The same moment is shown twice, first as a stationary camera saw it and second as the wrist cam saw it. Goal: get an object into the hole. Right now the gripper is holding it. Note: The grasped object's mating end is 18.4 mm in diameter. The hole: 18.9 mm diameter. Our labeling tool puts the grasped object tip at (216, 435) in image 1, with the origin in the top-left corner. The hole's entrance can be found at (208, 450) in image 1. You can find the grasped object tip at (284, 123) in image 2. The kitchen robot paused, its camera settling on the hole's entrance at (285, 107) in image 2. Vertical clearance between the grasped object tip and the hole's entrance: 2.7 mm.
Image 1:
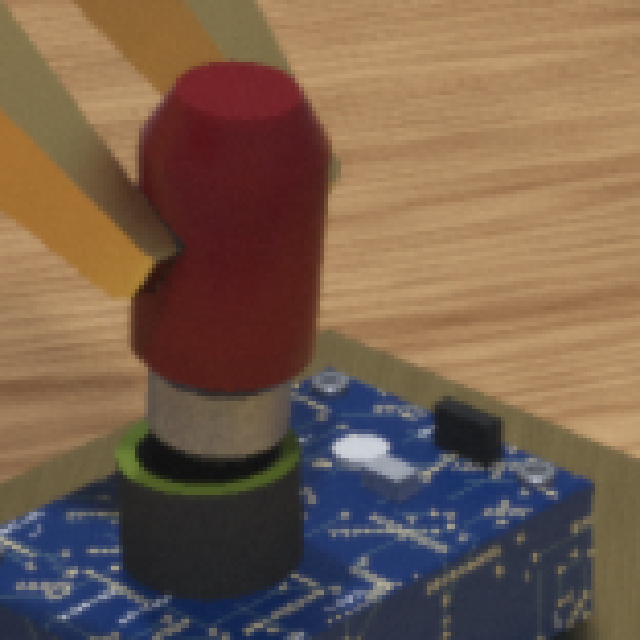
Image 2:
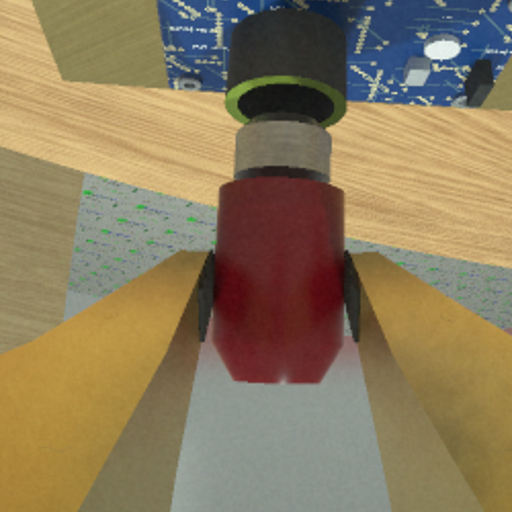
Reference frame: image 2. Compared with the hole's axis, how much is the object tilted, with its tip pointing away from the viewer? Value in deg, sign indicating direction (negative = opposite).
-7

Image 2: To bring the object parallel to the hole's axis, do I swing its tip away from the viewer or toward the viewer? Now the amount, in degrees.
away, 7°

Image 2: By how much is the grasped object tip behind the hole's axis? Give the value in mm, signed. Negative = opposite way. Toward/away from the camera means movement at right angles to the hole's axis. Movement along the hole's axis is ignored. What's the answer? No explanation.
2

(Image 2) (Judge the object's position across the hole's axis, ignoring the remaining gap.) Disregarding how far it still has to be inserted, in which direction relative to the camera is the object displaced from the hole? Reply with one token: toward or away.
away

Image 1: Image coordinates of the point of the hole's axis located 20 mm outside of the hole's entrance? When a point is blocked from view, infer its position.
(202, 308)

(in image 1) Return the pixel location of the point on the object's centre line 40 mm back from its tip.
(234, 157)

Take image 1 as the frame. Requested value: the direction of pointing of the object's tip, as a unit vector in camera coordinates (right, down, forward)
[-0.06, 0.88, 0.47]

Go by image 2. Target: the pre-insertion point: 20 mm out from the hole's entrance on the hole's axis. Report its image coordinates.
(282, 204)

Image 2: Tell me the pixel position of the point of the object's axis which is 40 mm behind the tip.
(277, 332)

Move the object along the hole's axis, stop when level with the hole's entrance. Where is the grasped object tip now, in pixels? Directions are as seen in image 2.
(284, 111)

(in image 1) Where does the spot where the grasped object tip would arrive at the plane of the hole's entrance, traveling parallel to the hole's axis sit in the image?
(217, 454)

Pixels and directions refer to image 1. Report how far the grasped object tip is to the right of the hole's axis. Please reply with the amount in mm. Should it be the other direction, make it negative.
1

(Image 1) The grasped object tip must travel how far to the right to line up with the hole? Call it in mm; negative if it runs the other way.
-1
